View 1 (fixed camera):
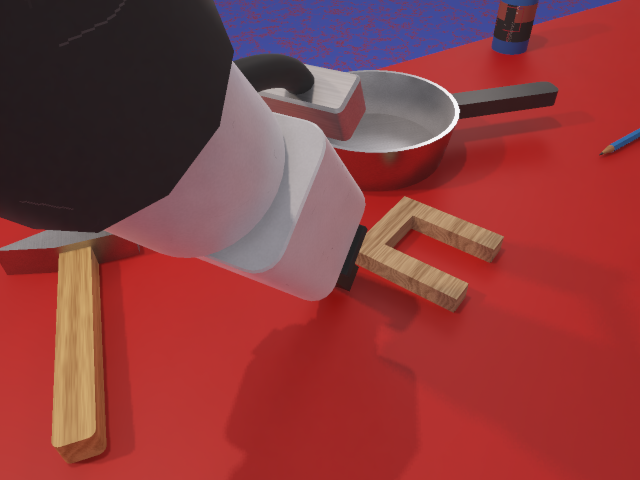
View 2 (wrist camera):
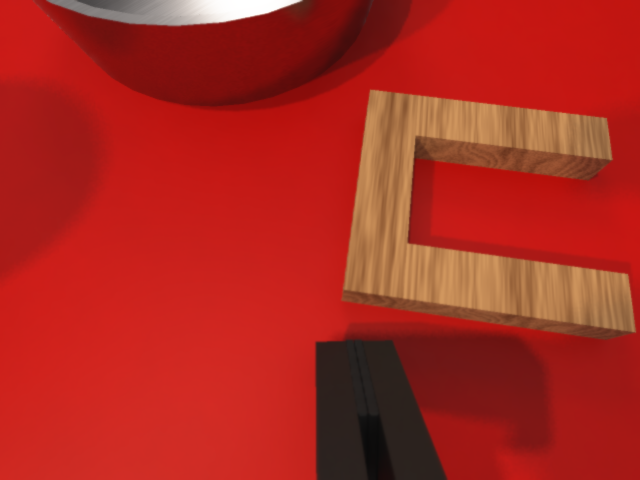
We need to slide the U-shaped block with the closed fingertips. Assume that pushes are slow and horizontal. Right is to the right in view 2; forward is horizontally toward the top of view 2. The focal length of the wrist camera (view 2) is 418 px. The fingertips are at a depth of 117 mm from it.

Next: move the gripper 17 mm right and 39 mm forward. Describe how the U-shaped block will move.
It slides, and turns clockwise by about 5° (seen from above).

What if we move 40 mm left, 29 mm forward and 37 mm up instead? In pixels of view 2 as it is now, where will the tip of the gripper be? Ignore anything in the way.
[185, 217]

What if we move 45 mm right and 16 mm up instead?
[542, 361]

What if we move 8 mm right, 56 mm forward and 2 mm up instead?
[374, 187]
